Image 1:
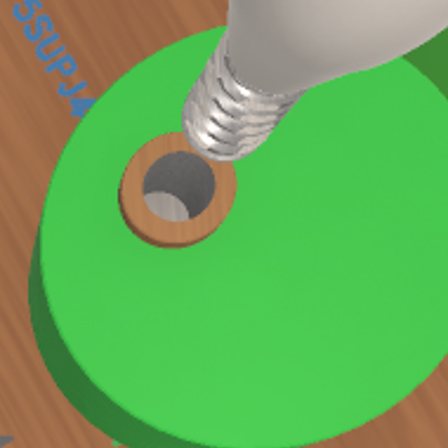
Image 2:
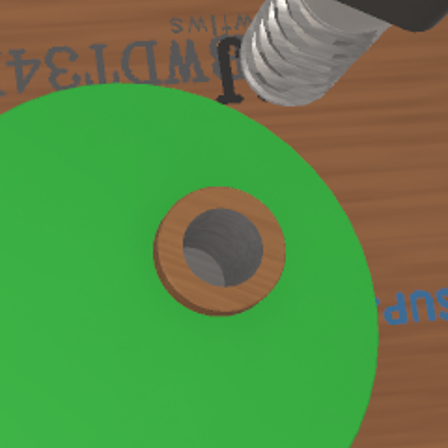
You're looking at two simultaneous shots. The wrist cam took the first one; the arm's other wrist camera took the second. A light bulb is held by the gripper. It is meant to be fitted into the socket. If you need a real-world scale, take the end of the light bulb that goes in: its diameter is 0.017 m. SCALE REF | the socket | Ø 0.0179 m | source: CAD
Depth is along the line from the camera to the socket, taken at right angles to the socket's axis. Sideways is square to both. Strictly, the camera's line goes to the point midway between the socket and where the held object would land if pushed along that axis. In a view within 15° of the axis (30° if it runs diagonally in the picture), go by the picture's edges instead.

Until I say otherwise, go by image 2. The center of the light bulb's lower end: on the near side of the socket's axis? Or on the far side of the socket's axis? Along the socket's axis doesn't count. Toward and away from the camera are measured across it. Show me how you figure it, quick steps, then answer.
Image 2: bottom at [288, 57], socket at [222, 247]
Image 1: bottom at [223, 120], socket at [178, 186]
Let g be the gap along the axis, d the offset away from image 2's camera, and s the offset to the right in image 2
s ≈ -13.5 mm
In image 2 it looks 25.1 mm out along the axis: 0.6 g + 0.8 d + 0.05 s = 25.1
In image 1 it looks 0.9 mm across the axis (right is positive): -0.97 d - 0.22 s = 0.9
Solving: g = 40.1 mm, d = 2.1 mm
Answer: Far side

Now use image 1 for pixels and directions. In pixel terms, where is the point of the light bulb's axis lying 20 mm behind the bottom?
[292, 24]

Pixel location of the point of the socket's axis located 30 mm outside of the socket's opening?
[232, 94]

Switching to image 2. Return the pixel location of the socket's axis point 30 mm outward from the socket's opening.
[307, 160]

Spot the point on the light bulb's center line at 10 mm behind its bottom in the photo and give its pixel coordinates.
[326, 9]

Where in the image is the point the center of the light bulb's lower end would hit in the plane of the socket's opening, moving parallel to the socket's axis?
[181, 201]

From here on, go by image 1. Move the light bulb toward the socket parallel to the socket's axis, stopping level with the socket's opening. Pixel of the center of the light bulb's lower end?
[153, 235]

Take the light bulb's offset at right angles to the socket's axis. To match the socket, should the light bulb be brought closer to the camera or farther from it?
Farther

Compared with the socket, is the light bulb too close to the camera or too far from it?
Too close
